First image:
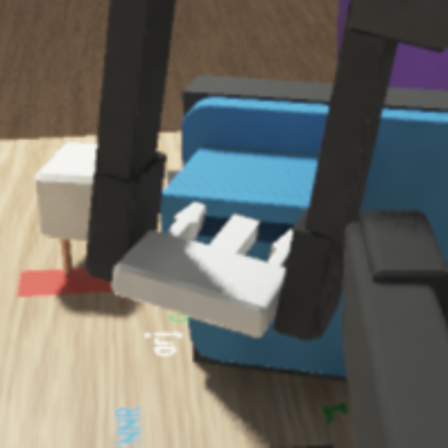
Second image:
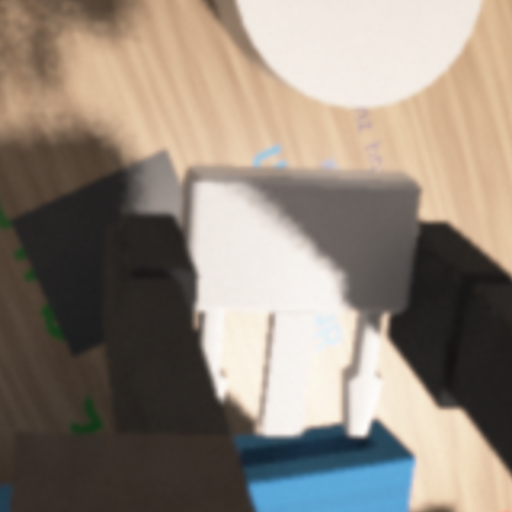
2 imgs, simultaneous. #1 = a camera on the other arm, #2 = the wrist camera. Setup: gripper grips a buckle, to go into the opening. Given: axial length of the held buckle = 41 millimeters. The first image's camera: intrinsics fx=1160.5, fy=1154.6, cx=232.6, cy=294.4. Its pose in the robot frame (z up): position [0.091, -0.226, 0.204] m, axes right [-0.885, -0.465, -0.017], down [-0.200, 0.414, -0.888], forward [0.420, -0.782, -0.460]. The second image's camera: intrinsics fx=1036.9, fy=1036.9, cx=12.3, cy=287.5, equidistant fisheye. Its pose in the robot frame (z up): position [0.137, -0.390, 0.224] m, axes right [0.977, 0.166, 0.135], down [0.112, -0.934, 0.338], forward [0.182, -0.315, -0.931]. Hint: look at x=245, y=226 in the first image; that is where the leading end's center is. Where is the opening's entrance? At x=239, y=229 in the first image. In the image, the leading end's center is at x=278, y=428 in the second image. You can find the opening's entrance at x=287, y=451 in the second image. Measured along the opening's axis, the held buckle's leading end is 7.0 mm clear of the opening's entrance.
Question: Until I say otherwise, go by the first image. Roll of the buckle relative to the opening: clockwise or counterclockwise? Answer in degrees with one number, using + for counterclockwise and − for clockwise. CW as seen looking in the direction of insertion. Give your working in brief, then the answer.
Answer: Across its leading end, its midline runs from x=192, y=211 to x=300, y=242
Matched to the opening, that would run from x=191, y=220 to x=301, y=233
So it's rolled about 10° clockwise
Answer: -10
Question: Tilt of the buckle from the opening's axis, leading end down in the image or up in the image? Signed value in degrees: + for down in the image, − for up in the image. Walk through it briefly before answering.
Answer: Leading end at x=245, y=226
30 mm back along its center line: x=204, y=279
If it were straight, that would be at x=210, y=280
The difference has a component of 0.0 px up in the image
At about 4.05 px/mm, that's 0.0 / 4.05 = 0.0 mm
Its back end leans asin(0.0 / 30) = 0° that way
Answer: 0
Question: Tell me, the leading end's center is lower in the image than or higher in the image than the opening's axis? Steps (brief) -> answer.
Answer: Leading end at x=245, y=226, opening at x=239, y=229
Gap along the axis ≈ 7.0 mm
Pushed straight in, it lands at x=253, y=215
Its miss has a component of 15.7 px up in the image
Scale that way ≈ 3.68 px/mm
Offset = 15.7 / 3.68 = 4.3 mm
Answer: higher
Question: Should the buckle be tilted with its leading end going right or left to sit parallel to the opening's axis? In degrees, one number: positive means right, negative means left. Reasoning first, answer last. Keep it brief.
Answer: Leading end at x=245, y=226
30 mm back along its center line: x=204, y=279
If it were straight, that would be at x=210, y=280
The difference has a component of 6.1 px left
At about 4.4 px/mm, that's 6.1 / 4.4 = 1.4 mm
Its back end leans asin(1.4 / 30) = 3° that way, so its leading end points right
Answer: -3
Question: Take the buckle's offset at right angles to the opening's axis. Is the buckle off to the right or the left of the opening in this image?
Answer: The right
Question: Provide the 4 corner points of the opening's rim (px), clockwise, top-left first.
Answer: x=177, y=213, x=301, y=224, x=301, y=246, x=178, y=234
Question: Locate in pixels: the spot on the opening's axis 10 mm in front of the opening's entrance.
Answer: x=228, y=246
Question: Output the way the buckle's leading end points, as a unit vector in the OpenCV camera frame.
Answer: [0.31, -0.44, 0.84]
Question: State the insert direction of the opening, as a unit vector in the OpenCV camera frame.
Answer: [0.27, -0.45, 0.85]
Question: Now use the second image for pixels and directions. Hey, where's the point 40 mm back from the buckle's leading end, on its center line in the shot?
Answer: x=304, y=179
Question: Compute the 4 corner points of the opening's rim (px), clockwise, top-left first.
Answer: x=190, y=455, x=366, y=431, x=380, y=447, x=200, y=473
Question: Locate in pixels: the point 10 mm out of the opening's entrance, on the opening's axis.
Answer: x=291, y=397
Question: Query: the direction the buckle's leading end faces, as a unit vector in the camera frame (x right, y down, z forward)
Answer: [0.00, 0.94, 0.34]
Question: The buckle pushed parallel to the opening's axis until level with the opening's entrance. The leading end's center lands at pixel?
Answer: x=275, y=467
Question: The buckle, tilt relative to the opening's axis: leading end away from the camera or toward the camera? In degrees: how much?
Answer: toward, 1°
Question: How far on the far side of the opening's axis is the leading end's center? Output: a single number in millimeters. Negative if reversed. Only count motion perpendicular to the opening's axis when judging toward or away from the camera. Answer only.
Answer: -5.3
